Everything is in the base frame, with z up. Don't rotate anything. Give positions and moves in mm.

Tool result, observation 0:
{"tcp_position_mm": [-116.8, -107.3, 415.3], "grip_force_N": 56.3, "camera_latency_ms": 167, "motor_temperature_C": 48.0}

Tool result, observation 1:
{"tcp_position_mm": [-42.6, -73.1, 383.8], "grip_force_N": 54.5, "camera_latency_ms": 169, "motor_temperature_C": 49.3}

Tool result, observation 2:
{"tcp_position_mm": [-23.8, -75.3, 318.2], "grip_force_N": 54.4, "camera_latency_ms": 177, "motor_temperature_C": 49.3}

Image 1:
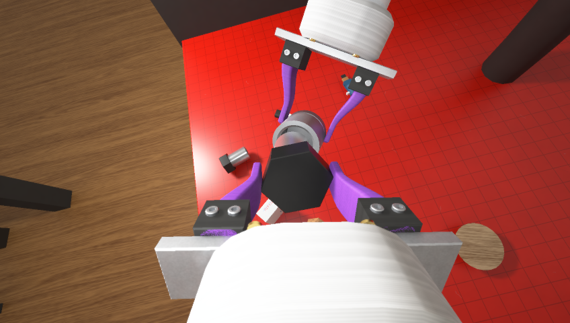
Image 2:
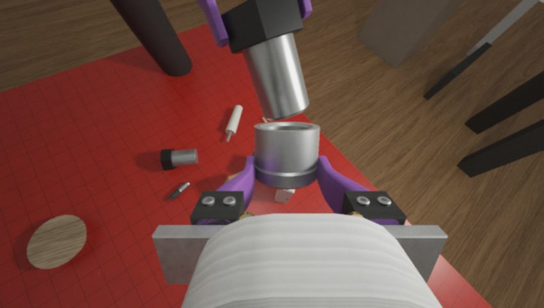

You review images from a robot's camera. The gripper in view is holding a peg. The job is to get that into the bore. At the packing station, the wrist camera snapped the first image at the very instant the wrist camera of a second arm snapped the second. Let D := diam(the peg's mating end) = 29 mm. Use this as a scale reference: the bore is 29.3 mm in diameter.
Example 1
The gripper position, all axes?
[-23.8, -75.3, 318.2]
